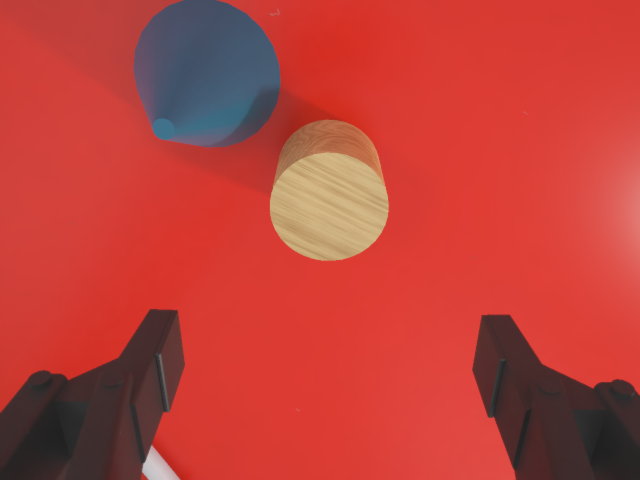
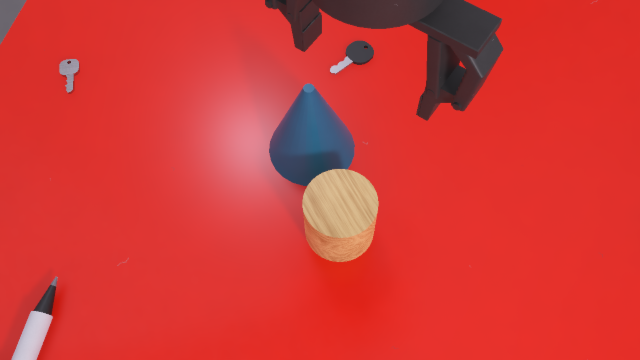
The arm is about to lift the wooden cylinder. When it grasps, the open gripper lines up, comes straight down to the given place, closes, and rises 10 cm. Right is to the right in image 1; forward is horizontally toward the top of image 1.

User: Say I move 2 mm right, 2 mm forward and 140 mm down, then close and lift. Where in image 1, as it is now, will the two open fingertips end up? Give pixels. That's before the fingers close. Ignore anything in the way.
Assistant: (251, 152) and (412, 154)

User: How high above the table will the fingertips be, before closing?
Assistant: 48 mm

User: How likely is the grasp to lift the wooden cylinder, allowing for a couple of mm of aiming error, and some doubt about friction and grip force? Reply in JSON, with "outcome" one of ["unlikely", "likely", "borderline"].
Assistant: {"outcome": "borderline"}

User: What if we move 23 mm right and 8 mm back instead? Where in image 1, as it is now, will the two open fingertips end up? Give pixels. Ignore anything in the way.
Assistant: (271, 363) and (558, 368)

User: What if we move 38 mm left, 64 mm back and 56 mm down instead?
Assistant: (138, 377) and (329, 380)

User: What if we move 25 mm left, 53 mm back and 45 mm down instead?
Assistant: (158, 376) and (364, 379)

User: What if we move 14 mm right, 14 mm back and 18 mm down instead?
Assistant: (246, 337) and (503, 341)
